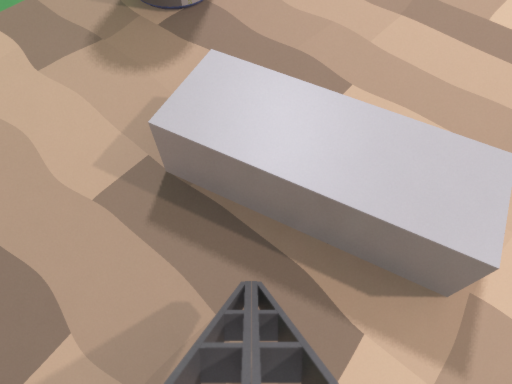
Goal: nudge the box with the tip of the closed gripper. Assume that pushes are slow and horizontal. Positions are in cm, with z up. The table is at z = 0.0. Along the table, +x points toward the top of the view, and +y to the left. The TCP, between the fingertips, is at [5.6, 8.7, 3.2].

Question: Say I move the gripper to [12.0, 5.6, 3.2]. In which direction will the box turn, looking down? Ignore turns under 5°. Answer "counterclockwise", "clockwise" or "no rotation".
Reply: no rotation

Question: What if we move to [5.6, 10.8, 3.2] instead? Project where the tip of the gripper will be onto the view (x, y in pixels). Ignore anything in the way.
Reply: [199, 291]
